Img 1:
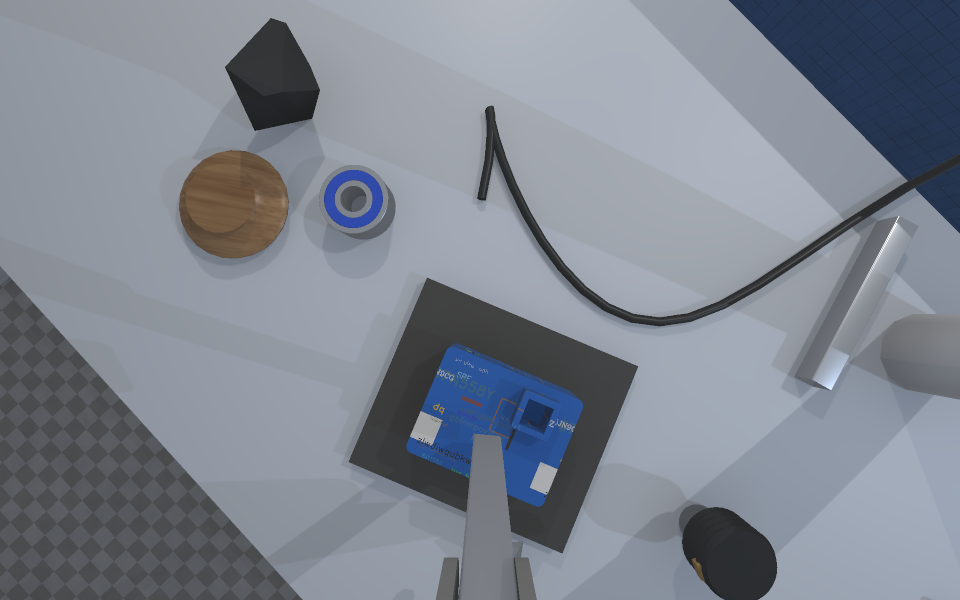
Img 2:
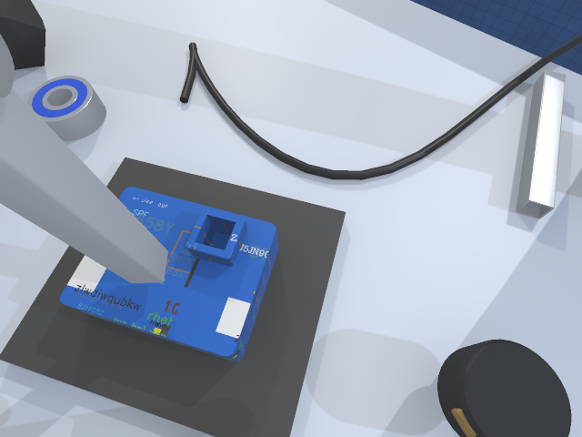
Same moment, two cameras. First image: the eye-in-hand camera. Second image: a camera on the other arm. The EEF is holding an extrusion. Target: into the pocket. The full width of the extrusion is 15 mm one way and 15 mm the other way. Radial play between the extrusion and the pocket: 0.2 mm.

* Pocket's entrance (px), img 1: [536, 416]
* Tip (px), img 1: [486, 448]
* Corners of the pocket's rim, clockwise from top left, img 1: [529, 398], [554, 409], [543, 434], [518, 423]
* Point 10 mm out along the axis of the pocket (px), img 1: [538, 421]
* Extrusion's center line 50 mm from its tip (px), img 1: [486, 494]
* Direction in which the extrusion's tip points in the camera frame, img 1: [0.00, 0.00, 1.00]
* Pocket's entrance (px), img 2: [215, 231]
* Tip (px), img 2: [149, 266]
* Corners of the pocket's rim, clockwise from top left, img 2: [207, 214], [236, 222], [224, 250], [194, 241]
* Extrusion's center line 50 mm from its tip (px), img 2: [88, 217]
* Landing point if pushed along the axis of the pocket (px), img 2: [153, 270]
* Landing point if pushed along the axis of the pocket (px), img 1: [486, 445]
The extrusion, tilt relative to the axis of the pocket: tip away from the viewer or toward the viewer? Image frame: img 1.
Toward
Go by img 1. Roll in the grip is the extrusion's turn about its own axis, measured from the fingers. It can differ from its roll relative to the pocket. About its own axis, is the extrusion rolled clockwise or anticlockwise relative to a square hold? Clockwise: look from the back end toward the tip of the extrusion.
Clockwise
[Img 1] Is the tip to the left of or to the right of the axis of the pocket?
Left
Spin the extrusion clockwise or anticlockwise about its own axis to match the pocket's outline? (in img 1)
Clockwise
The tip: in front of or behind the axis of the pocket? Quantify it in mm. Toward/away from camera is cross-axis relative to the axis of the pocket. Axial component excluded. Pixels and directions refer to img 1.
Behind, 9.7 mm
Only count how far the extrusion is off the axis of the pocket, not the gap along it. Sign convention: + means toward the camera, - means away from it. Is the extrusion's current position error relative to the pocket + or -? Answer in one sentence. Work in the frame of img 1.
The error is -.
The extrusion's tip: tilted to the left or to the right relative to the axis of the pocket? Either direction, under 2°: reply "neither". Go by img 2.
neither
